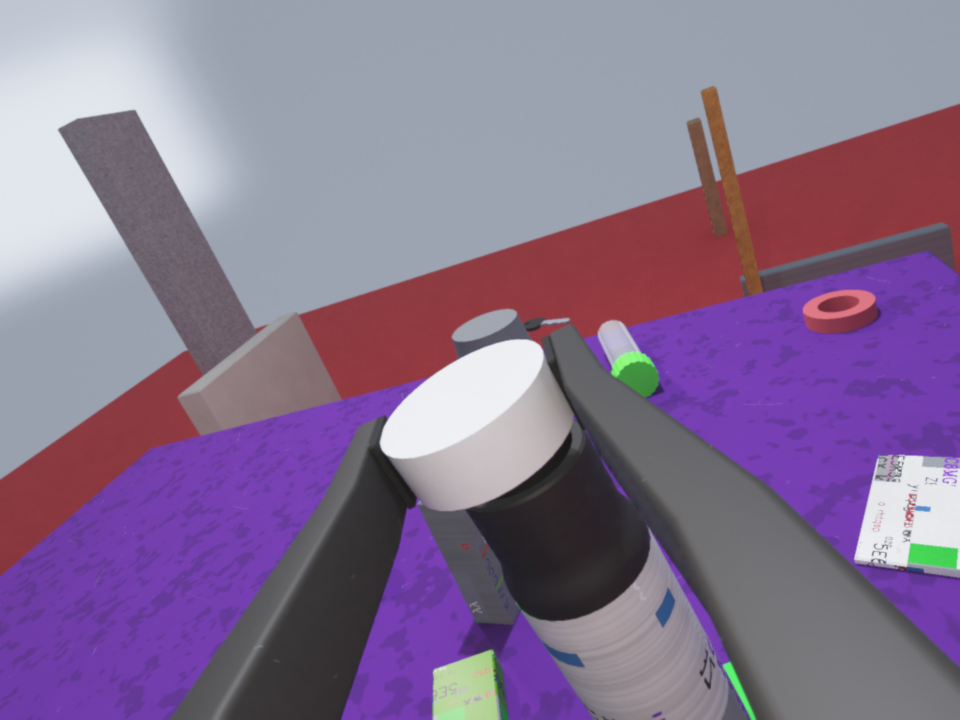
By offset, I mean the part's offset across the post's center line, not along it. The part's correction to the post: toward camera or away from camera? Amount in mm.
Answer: Away from camera, 11.0 mm.
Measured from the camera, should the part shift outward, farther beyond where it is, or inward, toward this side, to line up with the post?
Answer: Outward
